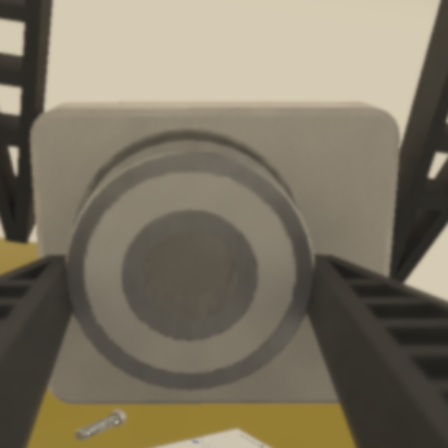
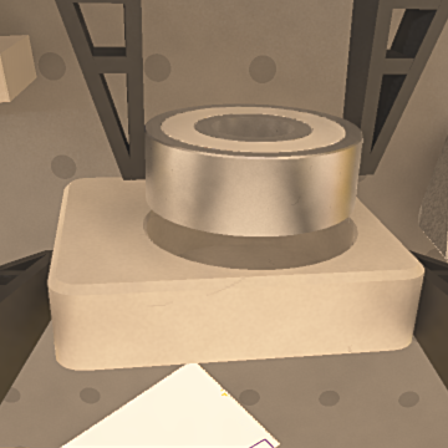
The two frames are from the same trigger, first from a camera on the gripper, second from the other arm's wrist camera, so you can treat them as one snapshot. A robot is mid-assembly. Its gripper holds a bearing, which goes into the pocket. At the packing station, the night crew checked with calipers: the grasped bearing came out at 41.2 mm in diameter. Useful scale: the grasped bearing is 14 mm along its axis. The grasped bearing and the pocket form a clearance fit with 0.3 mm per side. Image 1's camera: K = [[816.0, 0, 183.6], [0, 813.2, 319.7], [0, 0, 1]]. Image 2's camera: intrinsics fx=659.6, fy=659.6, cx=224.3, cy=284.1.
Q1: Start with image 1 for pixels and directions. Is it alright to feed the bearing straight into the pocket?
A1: Yes. It's lined up and straight, so slide it straight in.
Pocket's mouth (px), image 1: [187, 246]
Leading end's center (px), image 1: [189, 255]
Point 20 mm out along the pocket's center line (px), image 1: [188, 275]
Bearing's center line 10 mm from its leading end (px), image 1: [189, 270]
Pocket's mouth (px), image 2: [250, 223]
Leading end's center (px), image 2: [250, 196]
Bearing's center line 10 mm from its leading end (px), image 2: [252, 146]
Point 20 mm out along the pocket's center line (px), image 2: [254, 124]
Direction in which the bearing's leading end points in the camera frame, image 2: [-0.02, 0.89, 0.46]
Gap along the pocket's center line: 5.7 mm
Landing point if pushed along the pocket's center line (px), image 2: [248, 222]
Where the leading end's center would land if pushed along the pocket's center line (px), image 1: [188, 247]
